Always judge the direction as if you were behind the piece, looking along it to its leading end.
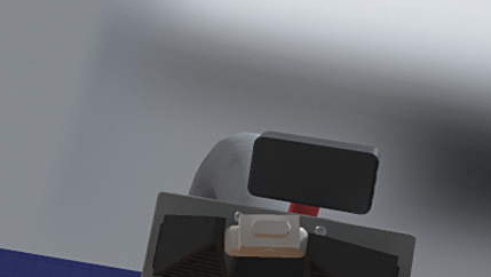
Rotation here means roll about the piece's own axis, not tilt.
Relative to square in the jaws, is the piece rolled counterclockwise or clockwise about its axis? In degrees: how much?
10° clockwise
